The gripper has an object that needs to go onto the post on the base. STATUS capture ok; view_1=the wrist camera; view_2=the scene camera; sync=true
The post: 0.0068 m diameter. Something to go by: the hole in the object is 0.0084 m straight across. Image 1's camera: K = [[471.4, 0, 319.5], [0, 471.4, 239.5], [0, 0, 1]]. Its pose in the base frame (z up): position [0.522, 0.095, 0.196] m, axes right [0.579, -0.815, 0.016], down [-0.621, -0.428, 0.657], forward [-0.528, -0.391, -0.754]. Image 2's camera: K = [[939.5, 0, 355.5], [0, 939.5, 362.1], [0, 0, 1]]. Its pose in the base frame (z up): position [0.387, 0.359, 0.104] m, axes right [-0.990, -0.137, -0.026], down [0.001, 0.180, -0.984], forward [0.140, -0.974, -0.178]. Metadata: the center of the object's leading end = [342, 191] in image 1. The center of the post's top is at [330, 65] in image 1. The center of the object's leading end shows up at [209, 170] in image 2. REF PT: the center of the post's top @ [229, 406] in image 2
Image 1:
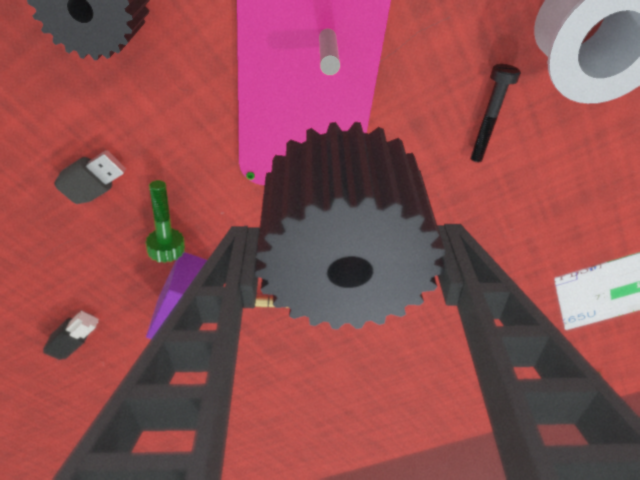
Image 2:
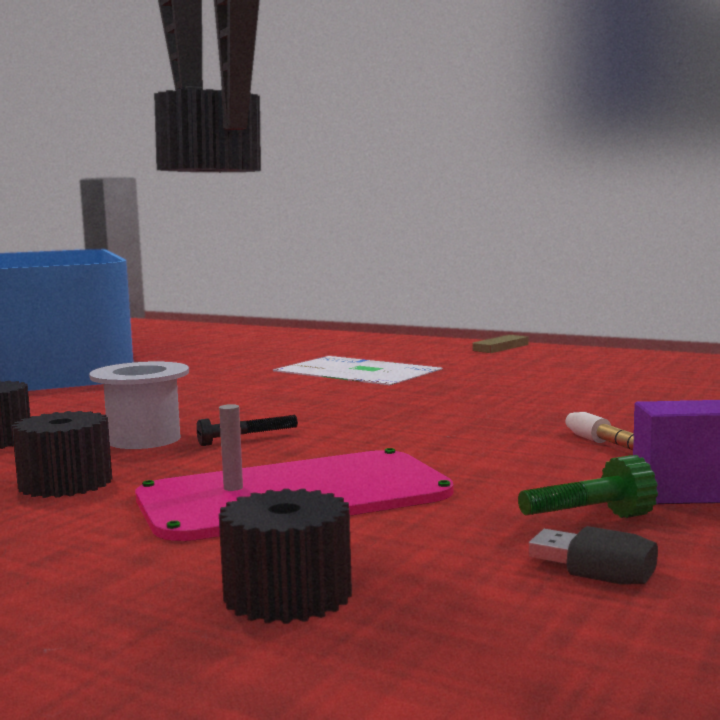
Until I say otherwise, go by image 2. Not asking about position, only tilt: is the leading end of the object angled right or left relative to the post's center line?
left

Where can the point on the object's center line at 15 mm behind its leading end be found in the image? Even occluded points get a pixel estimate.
[207, 123]

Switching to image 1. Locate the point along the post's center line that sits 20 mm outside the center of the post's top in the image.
[332, 89]

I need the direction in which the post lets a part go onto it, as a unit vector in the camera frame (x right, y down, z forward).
[-0.02, -0.66, 0.75]

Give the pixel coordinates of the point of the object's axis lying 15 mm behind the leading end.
[347, 239]

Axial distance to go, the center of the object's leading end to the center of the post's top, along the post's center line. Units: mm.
79.4 mm

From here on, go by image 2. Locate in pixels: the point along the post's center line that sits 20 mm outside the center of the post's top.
[226, 349]

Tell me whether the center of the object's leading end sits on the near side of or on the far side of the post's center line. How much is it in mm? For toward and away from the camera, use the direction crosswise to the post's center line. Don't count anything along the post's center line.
0.8 mm to the near side

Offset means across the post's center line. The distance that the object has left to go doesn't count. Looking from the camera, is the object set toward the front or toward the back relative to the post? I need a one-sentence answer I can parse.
It is set toward the front.

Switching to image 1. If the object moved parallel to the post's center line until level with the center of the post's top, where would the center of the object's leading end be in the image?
[330, 57]

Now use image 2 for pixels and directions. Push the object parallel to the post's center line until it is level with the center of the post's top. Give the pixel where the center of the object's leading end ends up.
[221, 407]

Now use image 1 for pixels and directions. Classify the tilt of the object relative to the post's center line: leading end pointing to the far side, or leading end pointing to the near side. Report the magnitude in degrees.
2° to the near side

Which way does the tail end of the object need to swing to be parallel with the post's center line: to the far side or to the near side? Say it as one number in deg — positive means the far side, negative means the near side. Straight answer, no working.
-2
